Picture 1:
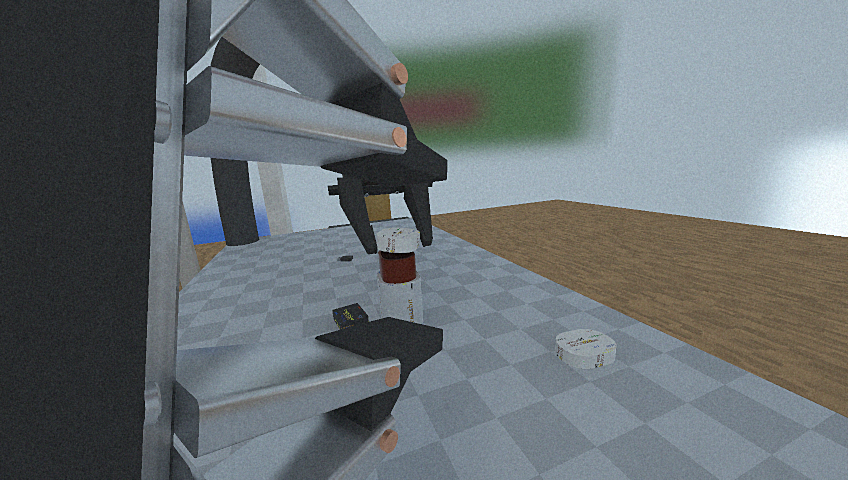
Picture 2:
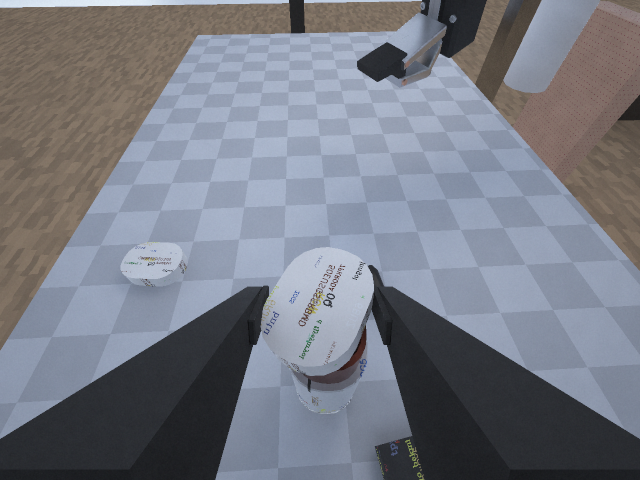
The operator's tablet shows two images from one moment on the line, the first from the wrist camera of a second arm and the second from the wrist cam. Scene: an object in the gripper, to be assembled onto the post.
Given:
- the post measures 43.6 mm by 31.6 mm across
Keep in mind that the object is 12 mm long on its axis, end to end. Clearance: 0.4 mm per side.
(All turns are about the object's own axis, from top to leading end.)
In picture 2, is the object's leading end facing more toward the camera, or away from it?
Away
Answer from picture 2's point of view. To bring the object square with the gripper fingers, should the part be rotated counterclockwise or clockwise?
Counterclockwise
